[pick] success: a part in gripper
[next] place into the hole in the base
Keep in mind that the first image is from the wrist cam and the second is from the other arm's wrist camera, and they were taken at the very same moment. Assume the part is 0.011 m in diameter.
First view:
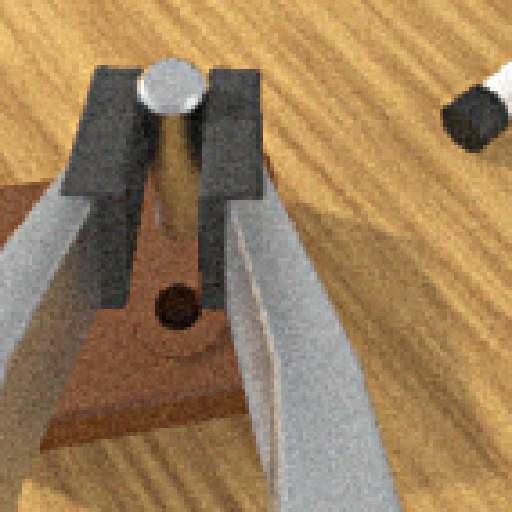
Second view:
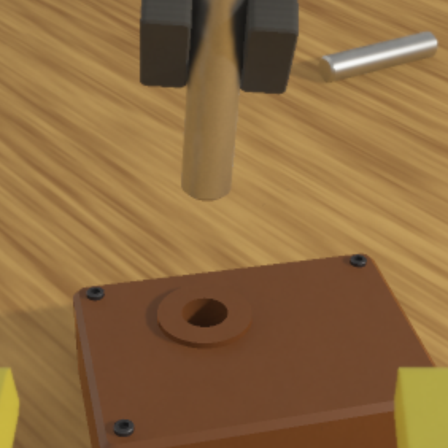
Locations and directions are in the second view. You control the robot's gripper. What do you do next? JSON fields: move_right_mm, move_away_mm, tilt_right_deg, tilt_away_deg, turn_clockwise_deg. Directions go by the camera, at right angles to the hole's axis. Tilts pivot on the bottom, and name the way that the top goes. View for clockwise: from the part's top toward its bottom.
{"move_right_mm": 0.1, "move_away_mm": 5.3, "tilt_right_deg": -3, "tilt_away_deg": 0, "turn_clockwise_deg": 0}
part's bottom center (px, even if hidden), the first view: (182,219)
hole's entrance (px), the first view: (178,307)
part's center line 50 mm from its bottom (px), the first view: (172,97)
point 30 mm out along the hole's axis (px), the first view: (180,259)
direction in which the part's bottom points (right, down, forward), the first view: [-0.01, 0.58, 0.81]
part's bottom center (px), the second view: (205,190)
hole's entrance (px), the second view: (204,312)
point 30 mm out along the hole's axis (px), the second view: (206,209)
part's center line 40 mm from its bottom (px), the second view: (218,19)
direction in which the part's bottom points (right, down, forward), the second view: [-0.10, 0.83, 0.55]
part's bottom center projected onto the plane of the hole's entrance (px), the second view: (204,326)
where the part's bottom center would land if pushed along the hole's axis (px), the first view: (180,285)
